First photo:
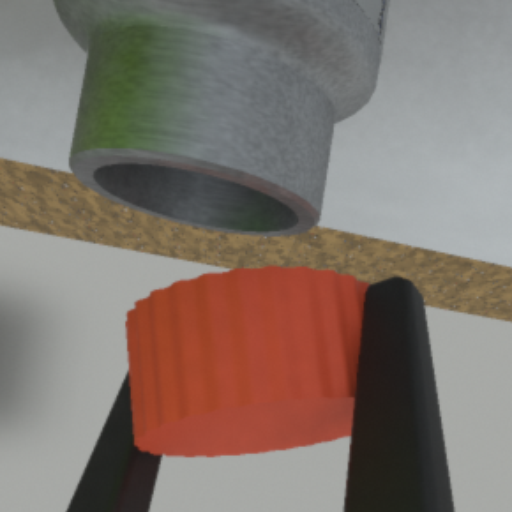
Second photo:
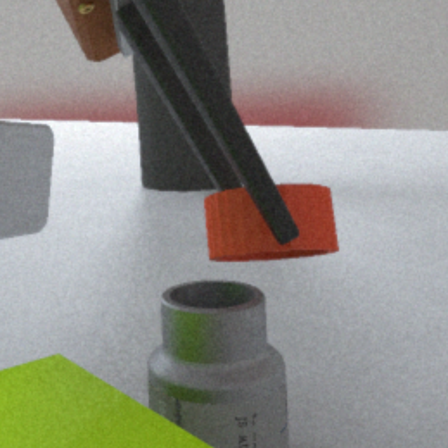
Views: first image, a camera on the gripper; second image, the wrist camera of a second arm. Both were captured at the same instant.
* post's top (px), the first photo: (200, 201)
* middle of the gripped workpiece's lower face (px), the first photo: (258, 316)
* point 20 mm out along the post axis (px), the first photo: (171, 375)
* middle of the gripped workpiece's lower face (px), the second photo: (273, 255)
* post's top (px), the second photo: (212, 294)
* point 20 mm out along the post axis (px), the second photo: (208, 218)
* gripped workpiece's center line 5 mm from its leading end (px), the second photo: (270, 236)
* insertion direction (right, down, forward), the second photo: [0.05, 1.00, 0.03]
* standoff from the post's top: 10.1 mm
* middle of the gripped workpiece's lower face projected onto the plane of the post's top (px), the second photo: (274, 294)
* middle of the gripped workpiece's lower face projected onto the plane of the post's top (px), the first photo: (270, 242)

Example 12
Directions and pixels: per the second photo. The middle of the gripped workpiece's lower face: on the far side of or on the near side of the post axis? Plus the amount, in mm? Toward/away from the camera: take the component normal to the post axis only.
0.5 mm to the near side

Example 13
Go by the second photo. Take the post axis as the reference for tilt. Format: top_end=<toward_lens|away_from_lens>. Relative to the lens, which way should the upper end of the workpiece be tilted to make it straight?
top_end=toward_lens

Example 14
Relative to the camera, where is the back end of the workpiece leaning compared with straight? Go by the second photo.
Away from the camera

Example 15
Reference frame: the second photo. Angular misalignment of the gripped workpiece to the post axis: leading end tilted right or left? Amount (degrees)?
3° right

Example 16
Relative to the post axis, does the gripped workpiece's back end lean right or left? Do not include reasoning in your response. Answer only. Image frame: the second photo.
left
